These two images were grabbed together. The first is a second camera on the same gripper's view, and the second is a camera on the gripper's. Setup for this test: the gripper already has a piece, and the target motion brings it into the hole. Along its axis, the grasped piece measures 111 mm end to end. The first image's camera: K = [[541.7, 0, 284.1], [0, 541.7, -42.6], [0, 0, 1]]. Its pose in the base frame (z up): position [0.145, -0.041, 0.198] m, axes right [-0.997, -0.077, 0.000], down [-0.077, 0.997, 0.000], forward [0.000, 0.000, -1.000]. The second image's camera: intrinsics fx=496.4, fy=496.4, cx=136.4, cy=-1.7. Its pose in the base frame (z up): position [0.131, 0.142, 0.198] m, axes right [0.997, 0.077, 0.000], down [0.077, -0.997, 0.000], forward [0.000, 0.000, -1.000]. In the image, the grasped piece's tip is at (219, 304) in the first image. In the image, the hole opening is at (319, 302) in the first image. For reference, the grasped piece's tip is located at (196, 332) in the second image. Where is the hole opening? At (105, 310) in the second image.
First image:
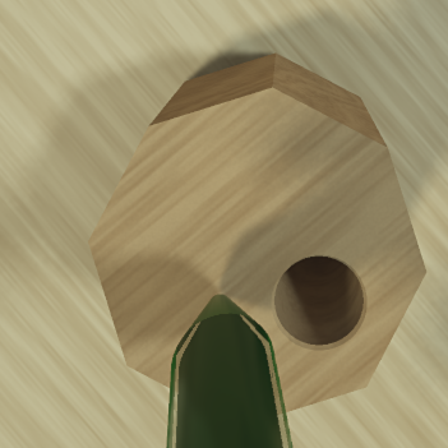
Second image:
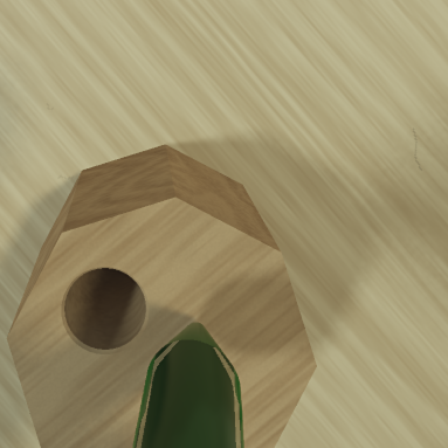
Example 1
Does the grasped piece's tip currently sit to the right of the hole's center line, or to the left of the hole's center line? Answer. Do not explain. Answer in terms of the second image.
right
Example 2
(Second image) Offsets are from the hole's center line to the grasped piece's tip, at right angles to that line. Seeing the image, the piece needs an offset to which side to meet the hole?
The left
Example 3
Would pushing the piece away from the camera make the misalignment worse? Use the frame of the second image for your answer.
Yes
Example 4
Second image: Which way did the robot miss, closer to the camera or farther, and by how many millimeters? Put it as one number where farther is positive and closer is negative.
+3.8 mm
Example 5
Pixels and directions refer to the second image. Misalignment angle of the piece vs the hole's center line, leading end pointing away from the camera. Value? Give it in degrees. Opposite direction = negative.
1
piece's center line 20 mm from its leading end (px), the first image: (223, 363)
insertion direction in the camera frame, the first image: [0.00, 0.00, 1.00]
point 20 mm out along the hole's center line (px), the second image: (100, 360)
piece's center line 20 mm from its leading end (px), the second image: (193, 385)
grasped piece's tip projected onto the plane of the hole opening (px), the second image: (194, 320)
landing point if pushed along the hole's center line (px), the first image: (221, 292)
